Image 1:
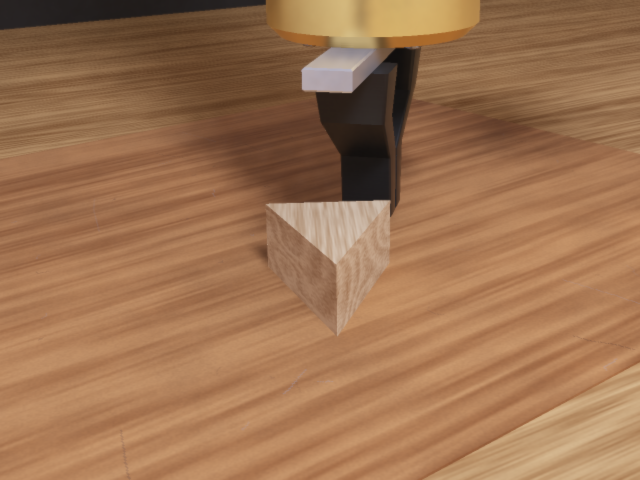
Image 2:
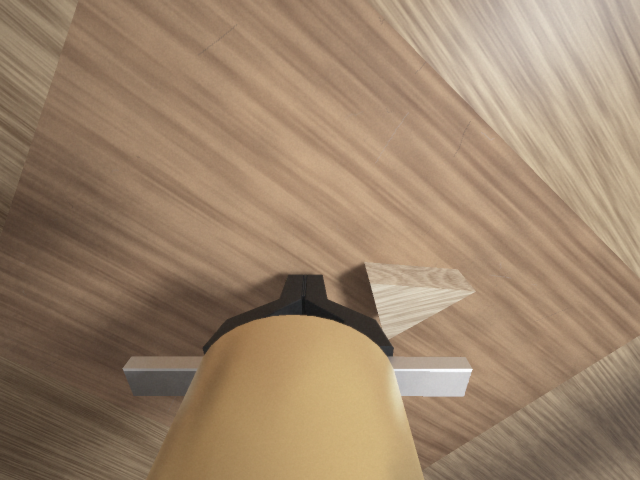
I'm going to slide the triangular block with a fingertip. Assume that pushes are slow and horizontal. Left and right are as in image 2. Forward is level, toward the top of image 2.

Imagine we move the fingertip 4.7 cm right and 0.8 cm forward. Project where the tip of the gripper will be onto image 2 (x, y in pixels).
(399, 275)

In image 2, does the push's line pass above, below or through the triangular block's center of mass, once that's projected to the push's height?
Above it

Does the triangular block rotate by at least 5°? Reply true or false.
true
